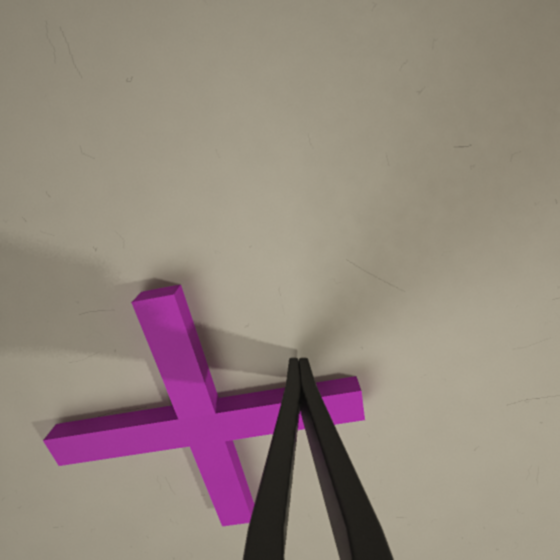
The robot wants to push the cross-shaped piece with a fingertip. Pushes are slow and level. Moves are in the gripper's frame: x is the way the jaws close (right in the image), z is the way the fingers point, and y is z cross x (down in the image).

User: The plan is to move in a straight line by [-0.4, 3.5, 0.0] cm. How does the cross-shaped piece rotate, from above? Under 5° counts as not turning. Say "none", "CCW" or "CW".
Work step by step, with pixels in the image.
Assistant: The push goes from [298, 372] to [288, 428].
In the image, it goes mostly down.
The center of mass is at [204, 422].
The push's line passes right of the center of mass.
Pushing down, right of the center of mass, turns it clockwise.
Answer: CW

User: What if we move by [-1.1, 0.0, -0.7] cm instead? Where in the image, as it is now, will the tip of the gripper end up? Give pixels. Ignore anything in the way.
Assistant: [275, 382]
